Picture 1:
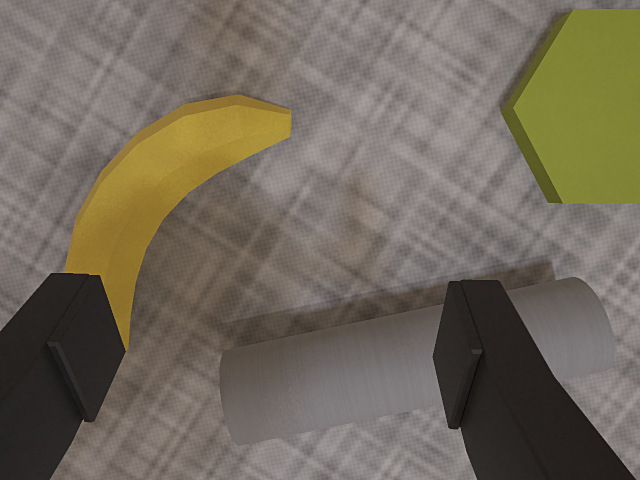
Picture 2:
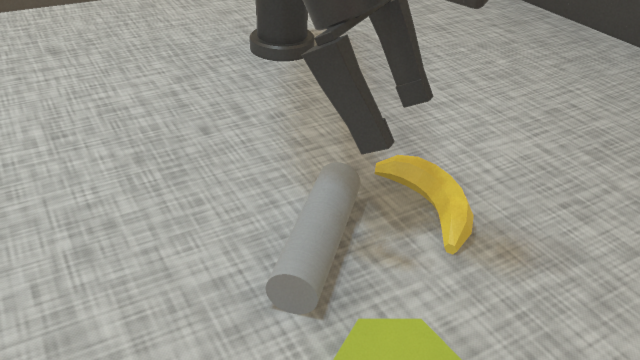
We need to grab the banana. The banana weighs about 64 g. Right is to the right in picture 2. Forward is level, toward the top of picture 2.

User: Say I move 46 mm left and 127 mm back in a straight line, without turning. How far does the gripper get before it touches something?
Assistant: All the way
